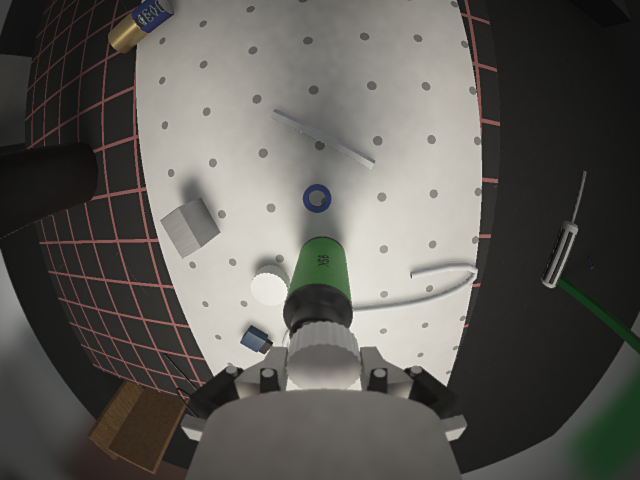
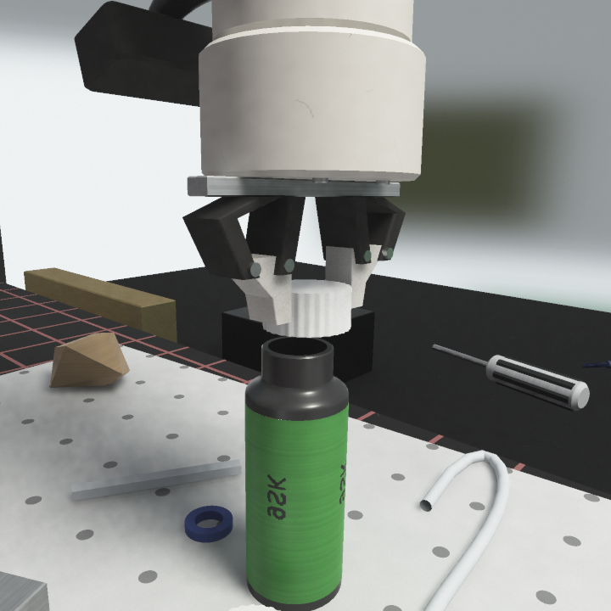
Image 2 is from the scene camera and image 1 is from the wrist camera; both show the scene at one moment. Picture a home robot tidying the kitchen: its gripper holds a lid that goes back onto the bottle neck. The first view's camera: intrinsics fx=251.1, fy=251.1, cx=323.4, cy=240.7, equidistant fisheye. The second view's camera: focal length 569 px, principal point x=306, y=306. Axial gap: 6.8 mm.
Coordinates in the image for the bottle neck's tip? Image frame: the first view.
x=315, y=337

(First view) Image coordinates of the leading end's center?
x=323, y=348

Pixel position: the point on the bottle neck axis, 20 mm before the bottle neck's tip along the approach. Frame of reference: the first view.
x=313, y=367

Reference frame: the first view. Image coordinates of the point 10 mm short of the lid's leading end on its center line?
x=323, y=362

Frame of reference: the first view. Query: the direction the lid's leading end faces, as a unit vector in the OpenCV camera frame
[0.00, -0.30, 0.95]

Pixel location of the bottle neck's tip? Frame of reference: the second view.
x=297, y=345

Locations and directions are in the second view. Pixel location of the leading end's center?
x=306, y=326

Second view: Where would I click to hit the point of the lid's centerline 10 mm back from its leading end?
x=307, y=300

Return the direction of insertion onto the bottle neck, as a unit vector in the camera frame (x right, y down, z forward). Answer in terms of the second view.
[-0.02, 0.97, 0.24]

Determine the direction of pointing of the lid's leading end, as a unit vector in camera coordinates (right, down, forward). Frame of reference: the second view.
[-0.01, 0.98, 0.19]

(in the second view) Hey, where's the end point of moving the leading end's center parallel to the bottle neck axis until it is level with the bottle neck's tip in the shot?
x=306, y=344

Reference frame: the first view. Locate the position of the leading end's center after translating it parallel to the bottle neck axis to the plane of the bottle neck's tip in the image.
x=324, y=339

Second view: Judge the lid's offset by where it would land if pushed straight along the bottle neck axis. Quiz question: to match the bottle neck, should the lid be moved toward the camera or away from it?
Toward it

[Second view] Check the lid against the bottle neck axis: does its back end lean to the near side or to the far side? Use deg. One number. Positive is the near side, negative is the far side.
-3

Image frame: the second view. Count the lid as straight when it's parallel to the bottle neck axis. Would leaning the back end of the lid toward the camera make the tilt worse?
No

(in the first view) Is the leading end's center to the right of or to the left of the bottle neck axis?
Right

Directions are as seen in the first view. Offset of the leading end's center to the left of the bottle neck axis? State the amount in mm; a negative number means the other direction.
-4.1

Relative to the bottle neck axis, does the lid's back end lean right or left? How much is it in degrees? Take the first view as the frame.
Right, 1°
